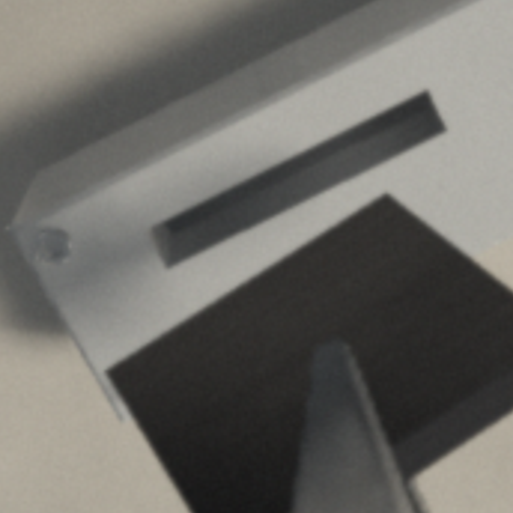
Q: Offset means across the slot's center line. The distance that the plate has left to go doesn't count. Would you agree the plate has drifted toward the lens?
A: No
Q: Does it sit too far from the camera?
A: Yes.
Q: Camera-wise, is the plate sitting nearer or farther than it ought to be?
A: farther
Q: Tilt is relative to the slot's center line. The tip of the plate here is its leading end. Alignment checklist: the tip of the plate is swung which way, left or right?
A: left
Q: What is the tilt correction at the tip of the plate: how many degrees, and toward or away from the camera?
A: 9° away from the camera
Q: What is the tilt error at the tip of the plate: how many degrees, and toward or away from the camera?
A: 9° toward the camera
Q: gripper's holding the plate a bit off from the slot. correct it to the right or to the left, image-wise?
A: to the right
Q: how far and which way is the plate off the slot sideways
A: 7.6 mm left
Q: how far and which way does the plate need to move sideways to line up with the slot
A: 7.6 mm right
